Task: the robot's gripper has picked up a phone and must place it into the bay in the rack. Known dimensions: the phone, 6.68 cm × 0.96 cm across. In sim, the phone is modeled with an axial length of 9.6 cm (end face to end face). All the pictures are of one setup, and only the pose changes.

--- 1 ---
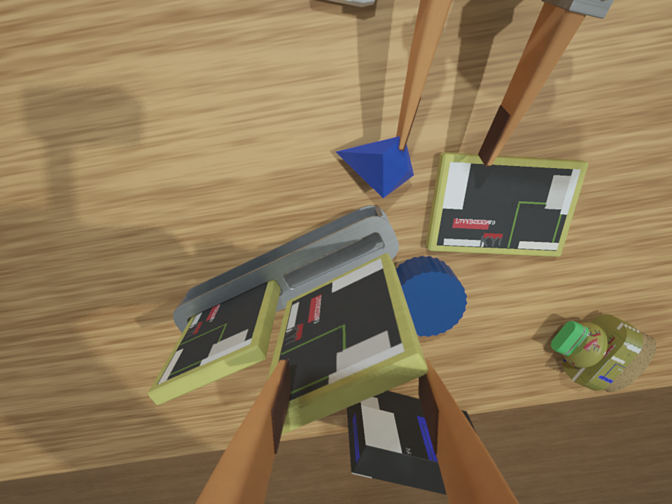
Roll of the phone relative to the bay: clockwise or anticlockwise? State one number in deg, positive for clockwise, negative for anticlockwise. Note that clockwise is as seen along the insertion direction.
-3
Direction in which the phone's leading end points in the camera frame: [0.01, -0.37, 0.93]

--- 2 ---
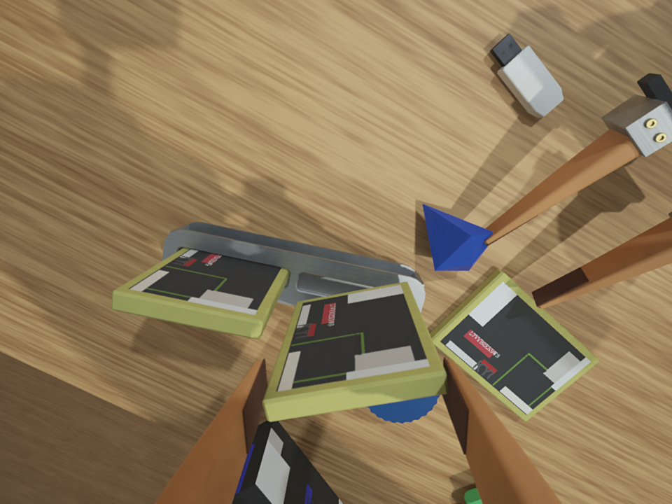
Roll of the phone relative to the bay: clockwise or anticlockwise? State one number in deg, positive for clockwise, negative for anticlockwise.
-24
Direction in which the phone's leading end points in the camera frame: [0.04, -0.26, 0.97]

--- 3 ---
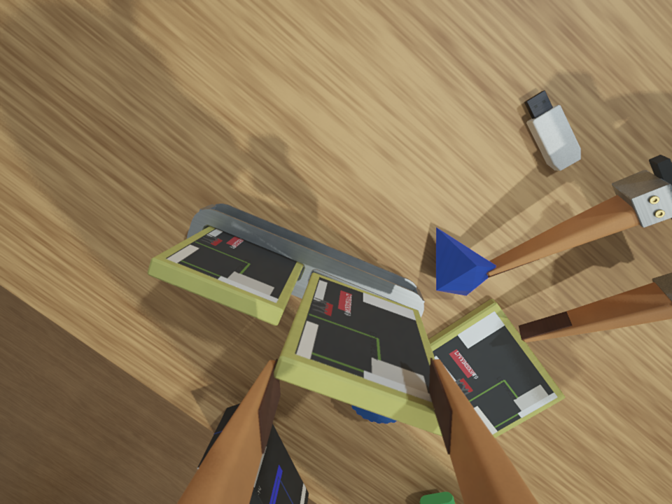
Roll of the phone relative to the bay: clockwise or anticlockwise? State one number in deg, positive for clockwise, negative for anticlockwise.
-3
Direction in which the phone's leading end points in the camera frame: [0.06, -0.26, 0.96]

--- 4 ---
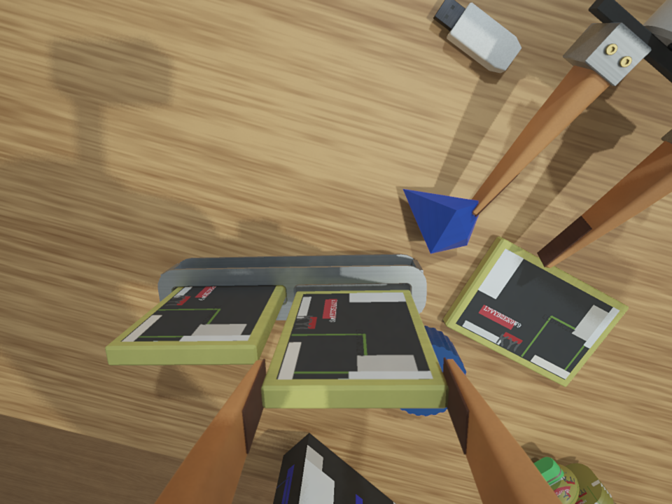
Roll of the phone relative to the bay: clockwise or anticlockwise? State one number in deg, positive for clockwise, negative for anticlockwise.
0
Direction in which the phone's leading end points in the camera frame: [0.04, -0.26, 0.96]

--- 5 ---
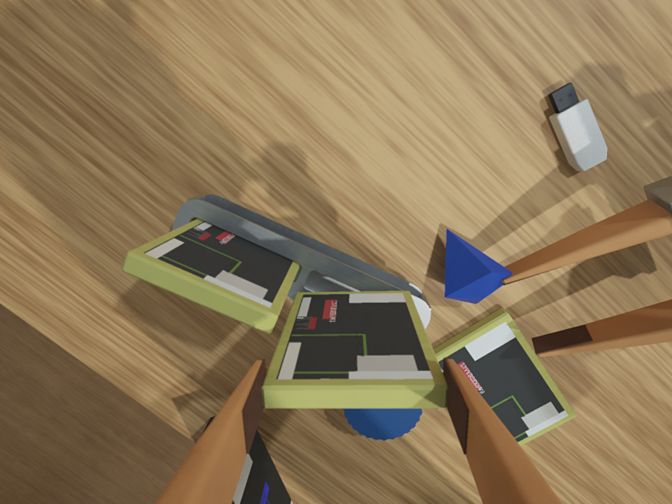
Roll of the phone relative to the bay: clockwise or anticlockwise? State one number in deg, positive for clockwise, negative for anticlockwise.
-26
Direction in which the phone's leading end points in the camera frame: [0.04, -0.26, 0.97]

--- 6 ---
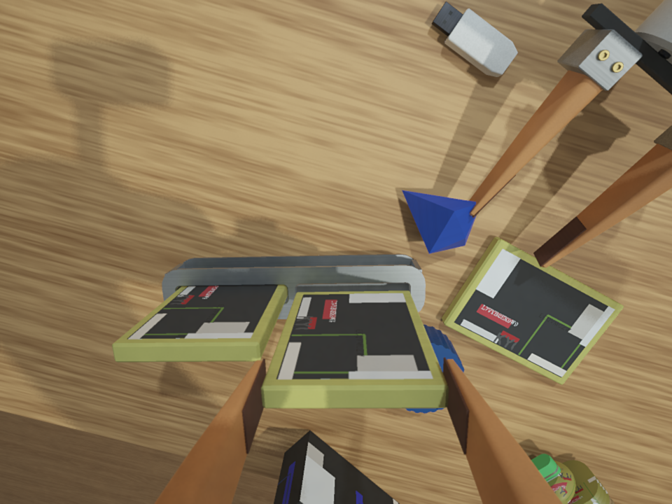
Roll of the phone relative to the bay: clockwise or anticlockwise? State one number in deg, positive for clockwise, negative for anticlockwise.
0
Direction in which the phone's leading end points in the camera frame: [0.04, -0.26, 0.97]
